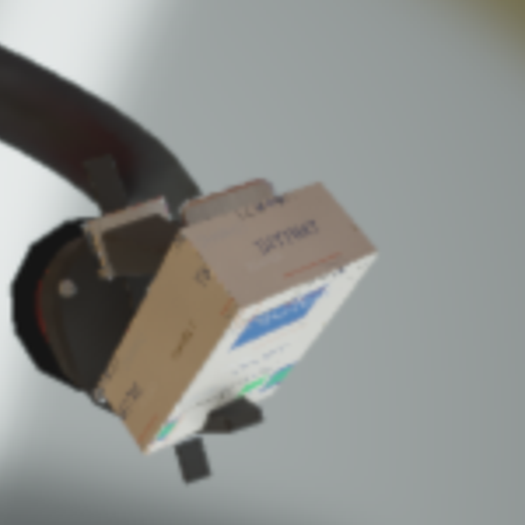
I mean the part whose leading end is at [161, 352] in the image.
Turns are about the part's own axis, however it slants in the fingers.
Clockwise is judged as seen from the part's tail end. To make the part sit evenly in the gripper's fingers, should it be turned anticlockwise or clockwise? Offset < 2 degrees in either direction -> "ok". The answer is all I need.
anticlockwise
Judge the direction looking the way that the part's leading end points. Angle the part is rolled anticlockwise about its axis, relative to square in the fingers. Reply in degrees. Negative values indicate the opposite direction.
-32
